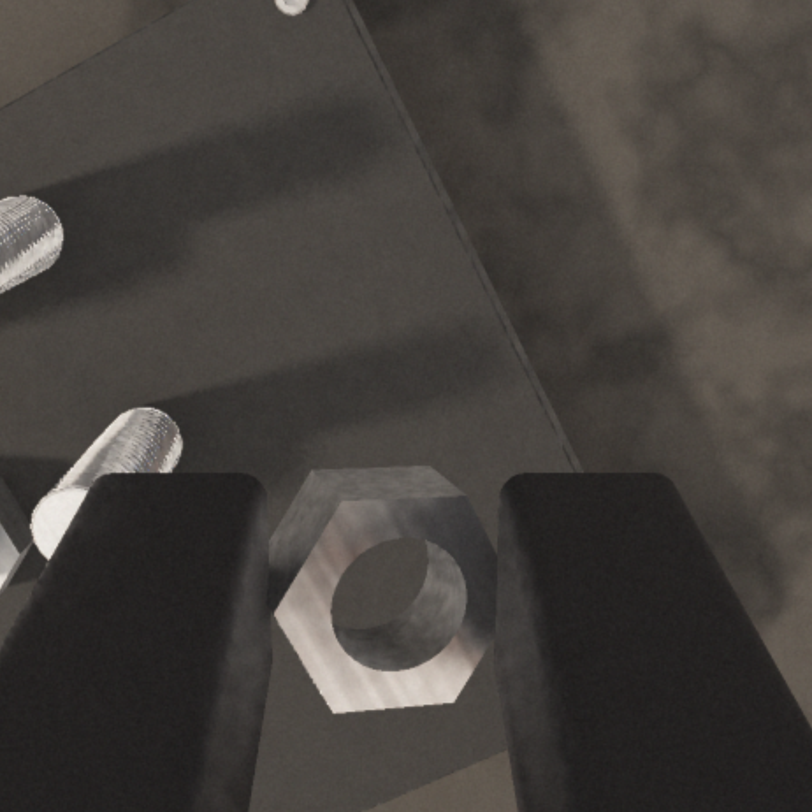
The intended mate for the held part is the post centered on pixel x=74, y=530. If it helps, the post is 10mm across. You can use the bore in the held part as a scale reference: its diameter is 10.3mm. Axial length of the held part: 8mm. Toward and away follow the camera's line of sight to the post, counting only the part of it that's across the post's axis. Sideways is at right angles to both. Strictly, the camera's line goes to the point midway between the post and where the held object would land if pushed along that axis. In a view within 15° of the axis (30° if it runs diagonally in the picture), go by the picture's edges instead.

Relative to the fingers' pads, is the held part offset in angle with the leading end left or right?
left
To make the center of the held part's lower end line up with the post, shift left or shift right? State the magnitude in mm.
left, 24.5 mm
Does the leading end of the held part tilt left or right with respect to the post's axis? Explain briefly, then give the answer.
Leading end at [365, 567]
10 mm back along its center line: [406, 613]
If it were straight, that would be at [356, 615]
The difference has a component of 42.6 px right
At about 14.04 px/mm, that's 42.6 / 14.04 = 3.0 mm
Its rear end leans asin(3.0 / 10) = 17° that way, so its leading end points left
Answer: left
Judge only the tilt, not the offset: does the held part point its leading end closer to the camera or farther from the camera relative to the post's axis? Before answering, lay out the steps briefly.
Leading end at [365, 567]
10 mm back along its center line: [406, 613]
If it were straight, that would be at [356, 615]
The difference has a component of 22.5 px closer to the camera
At about 13.29 px/mm, that's 22.5 / 13.29 = 1.7 mm
Its rear end leans asin(1.7 / 10) = 10° that way, so its leading end points farther from the camera
Answer: farther
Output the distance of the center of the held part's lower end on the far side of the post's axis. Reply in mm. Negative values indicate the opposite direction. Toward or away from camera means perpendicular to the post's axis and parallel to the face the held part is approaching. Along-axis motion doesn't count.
-27.1
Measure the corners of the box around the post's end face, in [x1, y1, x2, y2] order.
[31, 488, 117, 572]
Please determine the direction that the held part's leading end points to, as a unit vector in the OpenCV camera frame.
[-0.30, -0.30, 0.91]
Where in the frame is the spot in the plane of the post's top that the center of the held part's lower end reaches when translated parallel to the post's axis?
[391, 428]
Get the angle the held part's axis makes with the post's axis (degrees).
20°
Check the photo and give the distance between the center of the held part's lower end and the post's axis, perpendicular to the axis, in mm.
36.5 mm
